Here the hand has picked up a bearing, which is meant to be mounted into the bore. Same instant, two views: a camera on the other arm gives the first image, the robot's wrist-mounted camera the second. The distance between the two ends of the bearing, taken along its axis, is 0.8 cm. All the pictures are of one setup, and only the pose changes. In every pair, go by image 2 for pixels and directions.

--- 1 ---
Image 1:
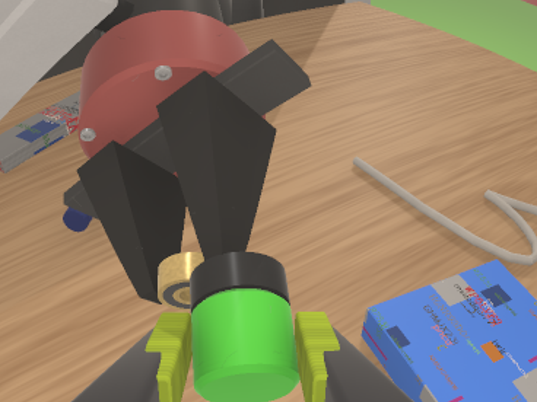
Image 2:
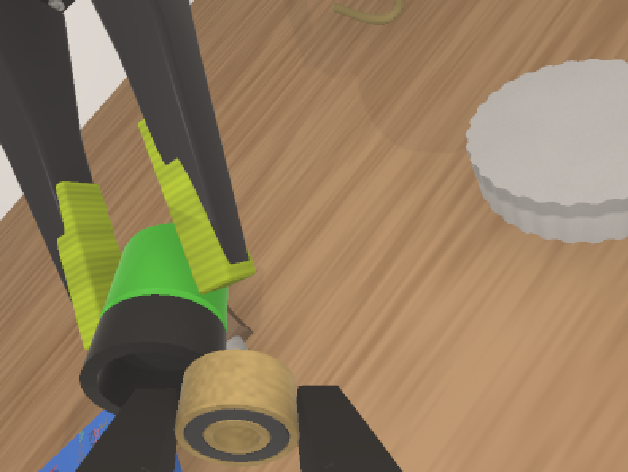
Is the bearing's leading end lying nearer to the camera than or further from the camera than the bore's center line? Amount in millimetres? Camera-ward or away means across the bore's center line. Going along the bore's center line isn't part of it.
Nearer, 3 mm
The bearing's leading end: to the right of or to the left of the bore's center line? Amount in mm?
Right, 14 mm
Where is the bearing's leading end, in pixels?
(239, 384)
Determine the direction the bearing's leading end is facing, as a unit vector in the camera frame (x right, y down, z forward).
[0.03, -0.51, 0.86]

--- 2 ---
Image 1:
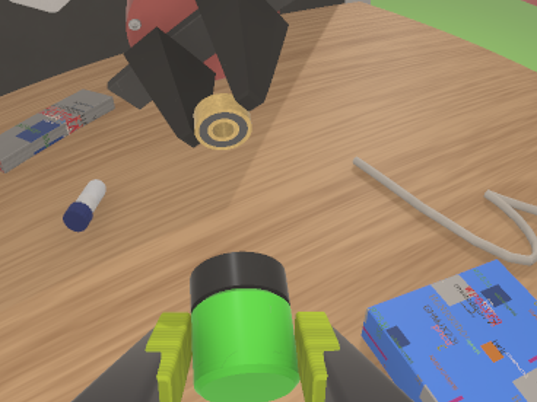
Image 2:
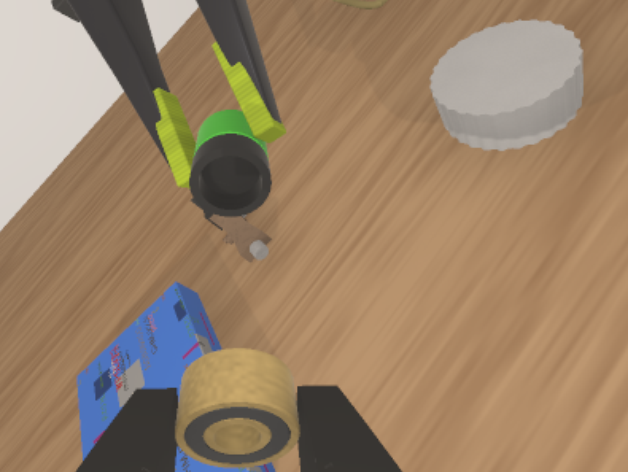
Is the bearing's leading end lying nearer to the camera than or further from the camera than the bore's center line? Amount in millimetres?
Further, 2 mm
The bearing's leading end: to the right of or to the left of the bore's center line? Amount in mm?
Right, 2 mm
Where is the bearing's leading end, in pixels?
(237, 384)
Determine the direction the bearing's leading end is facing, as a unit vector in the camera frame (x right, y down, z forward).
[-0.02, -0.49, 0.87]

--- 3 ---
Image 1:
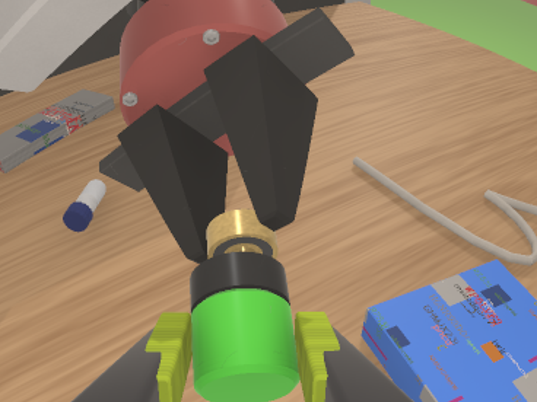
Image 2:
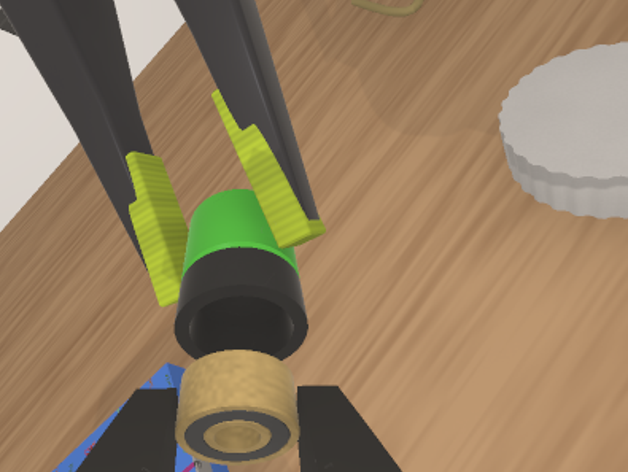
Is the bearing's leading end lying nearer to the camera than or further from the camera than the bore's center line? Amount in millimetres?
Further, 2 mm
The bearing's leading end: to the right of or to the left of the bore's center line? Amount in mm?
Left, 1 mm
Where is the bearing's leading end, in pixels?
(237, 383)
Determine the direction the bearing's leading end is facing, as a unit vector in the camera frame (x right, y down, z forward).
[-0.02, -0.53, 0.85]

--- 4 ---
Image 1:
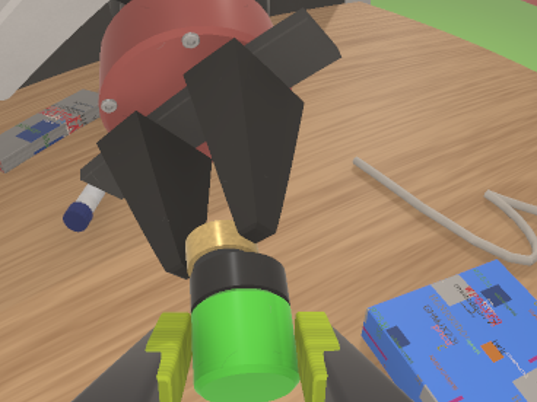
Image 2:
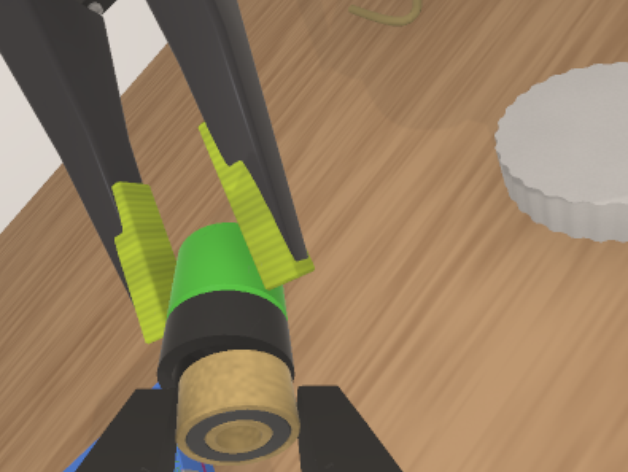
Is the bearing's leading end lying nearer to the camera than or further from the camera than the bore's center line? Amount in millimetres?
Nearer, 3 mm
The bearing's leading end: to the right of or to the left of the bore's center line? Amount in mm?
Right, 2 mm
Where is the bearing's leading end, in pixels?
(235, 383)
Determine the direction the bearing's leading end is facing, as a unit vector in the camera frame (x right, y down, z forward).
[-0.09, -0.53, 0.84]
